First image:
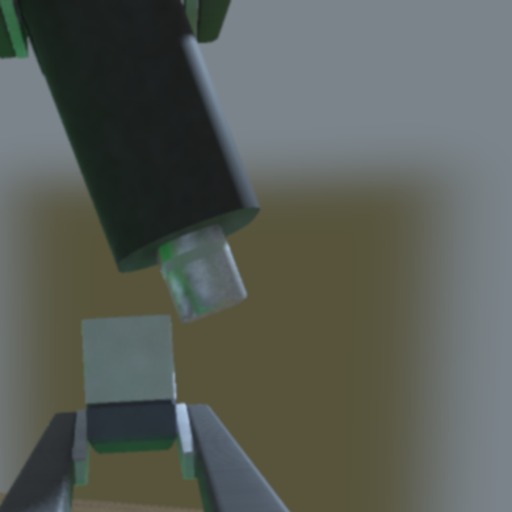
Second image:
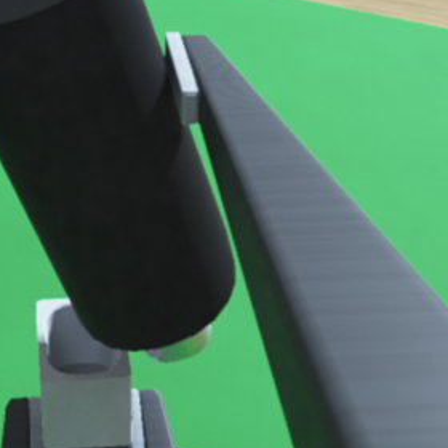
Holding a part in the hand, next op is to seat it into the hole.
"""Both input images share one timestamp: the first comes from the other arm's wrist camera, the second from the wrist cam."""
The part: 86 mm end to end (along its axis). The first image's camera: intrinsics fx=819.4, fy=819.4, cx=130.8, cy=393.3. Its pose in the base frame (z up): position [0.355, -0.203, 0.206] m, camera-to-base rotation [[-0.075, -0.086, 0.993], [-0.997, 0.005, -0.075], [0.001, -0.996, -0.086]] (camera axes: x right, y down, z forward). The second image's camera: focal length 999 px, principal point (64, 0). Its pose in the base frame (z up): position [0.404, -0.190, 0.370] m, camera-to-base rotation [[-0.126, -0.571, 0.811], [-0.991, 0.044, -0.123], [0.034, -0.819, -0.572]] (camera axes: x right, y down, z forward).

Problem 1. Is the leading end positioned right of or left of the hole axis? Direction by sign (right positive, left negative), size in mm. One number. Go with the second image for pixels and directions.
+18.1

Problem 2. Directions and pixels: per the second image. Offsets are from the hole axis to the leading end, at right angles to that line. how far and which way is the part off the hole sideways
18.1 mm right

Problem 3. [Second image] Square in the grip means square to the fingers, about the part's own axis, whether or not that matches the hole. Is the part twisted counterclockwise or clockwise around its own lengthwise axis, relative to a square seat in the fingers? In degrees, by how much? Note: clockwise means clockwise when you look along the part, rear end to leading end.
2° counterclockwise

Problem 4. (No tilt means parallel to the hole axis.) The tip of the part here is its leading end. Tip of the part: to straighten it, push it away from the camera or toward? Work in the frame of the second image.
Toward

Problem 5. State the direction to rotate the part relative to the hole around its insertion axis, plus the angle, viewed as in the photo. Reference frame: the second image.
counterclockwise, 2°

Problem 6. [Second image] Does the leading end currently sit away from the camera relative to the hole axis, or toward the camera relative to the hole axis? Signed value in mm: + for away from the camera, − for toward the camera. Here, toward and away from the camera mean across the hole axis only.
+1.2

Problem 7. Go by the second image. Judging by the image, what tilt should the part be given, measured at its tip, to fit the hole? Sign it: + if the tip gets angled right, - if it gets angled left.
-17°
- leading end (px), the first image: (213, 311)
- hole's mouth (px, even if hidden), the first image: (126, 331)
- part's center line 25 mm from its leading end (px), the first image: (170, 197)
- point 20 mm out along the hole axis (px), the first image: (121, 238)
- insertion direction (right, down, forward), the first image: [0.06, 0.99, -0.16]
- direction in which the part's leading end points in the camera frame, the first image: [0.36, 0.93, 0.01]
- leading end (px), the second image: (174, 319)
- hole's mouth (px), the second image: (81, 336)
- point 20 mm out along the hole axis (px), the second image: (78, 250)
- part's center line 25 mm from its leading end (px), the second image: (136, 231)
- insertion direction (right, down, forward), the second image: [0.04, 0.93, 0.36]
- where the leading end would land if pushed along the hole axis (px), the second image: (174, 332)
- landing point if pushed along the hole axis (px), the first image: (214, 325)
